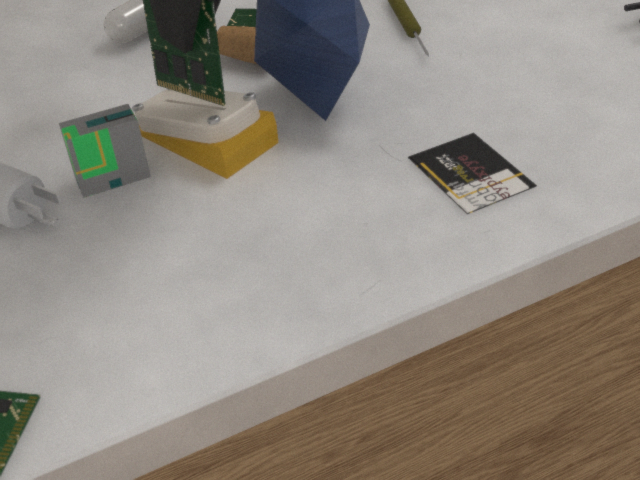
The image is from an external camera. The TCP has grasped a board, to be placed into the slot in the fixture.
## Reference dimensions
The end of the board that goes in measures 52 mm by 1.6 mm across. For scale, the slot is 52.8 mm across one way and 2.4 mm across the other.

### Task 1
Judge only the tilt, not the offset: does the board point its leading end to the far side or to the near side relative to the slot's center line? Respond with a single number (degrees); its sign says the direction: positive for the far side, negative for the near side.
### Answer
+5

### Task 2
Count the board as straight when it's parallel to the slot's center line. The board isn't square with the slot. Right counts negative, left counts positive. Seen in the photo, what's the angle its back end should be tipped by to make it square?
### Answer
10°

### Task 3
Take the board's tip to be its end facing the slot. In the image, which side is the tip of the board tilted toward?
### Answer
Left

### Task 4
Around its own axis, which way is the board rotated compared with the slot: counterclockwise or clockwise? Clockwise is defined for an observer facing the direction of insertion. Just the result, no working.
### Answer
Counterclockwise

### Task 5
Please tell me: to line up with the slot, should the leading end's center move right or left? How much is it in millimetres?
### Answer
0 mm
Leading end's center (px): (190, 95)
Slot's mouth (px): (194, 104)
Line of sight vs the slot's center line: 70 deg
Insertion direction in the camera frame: [0.24, 0.82, 0.51]
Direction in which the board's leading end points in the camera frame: [0.05, 0.82, 0.56]
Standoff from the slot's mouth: 6 mm
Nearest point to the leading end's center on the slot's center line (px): (190, 95)
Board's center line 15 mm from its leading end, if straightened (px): (181, 70)
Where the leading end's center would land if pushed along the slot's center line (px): (194, 104)
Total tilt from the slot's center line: 11 deg
